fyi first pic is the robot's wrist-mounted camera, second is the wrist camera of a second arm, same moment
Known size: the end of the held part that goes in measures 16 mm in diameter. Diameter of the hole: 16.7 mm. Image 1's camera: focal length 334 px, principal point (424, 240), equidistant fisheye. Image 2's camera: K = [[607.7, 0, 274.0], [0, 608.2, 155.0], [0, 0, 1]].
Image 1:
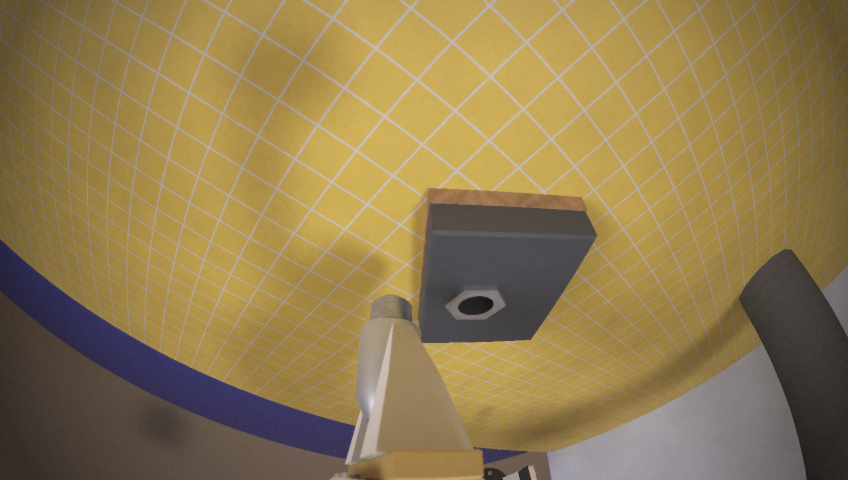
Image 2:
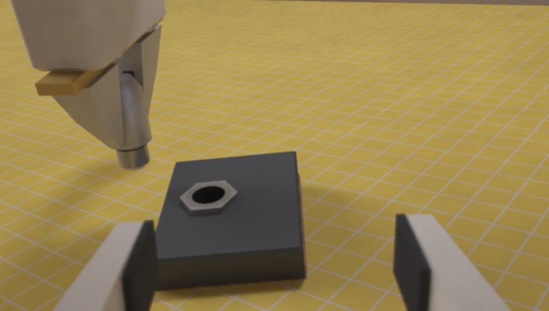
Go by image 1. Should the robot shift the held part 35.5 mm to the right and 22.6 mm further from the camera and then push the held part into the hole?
Not yet. Swing the held part's back end 3 deg further from the camera, pivoting on its tip. Then make that move, and slide it straight in.
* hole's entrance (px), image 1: (475, 306)
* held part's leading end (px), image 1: (391, 303)
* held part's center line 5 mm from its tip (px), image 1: (391, 313)
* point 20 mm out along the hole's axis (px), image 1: (480, 345)
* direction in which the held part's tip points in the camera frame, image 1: [-0.04, -0.68, 0.73]
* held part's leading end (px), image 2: (135, 165)
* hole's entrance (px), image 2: (208, 194)
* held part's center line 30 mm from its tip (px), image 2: (123, 111)
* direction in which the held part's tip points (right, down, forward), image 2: [0.09, 0.91, 0.41]
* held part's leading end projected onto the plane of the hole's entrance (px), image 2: (139, 183)
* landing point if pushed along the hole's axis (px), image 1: (392, 282)
